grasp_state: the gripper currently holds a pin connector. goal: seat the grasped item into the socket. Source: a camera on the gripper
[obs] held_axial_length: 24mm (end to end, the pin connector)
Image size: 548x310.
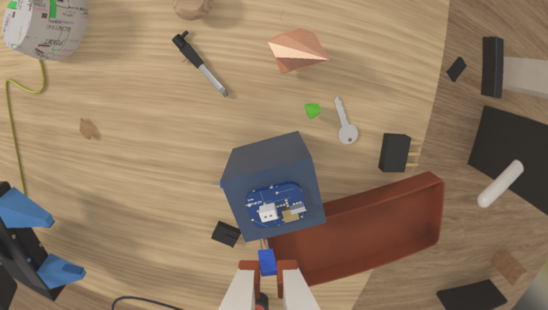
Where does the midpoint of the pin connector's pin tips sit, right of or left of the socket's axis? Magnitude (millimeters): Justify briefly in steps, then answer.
Leading end at [263, 240], socket at [268, 216]
Gap along the axis ≈ 22.7 mm
Pushed straight in, it lands at [263, 218]
Its miss has a component of 5.3 px left
Scale that way ≈ 1.55 px/mm
Offset = 5.3 / 1.55 = 3.4 mm
Answer: left, 3.4 mm
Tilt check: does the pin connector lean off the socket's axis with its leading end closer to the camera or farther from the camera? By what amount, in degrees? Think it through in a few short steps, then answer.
If it were straight, the pin connector would be seen about 39° from end-on
It's seen about 47° from end-on
Its tail end leans 47 - 39 = 8° farther from the camera, so its leading end points closer to the camera
Answer: closer, 8°
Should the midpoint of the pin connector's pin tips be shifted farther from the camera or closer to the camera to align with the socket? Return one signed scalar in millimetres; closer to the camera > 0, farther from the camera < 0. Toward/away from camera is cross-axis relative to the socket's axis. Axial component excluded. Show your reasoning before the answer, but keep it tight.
Leading end at [263, 240], socket at [268, 216]
Gap along the axis ≈ 22.7 mm
Pushed straight in, it lands at [263, 218]
Its miss has a component of 1.7 px farther from the camera
Scale that way ≈ 1.28 px/mm
Offset = 1.7 / 1.28 = 1.3 mm
Answer: 1.3
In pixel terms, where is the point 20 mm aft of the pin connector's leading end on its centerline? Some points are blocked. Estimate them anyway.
[268, 267]
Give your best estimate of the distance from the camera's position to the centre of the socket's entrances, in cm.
16.4 cm
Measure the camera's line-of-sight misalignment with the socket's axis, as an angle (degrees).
33°
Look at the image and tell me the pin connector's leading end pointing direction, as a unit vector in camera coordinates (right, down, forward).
[-0.17, -0.44, 0.88]
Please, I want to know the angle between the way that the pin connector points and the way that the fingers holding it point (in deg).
12°
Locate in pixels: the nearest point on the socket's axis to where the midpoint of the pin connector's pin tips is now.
[269, 238]
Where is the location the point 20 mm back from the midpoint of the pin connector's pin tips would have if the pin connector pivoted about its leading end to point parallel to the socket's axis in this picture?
[263, 264]
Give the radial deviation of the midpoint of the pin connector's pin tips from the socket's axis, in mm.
3.7 mm
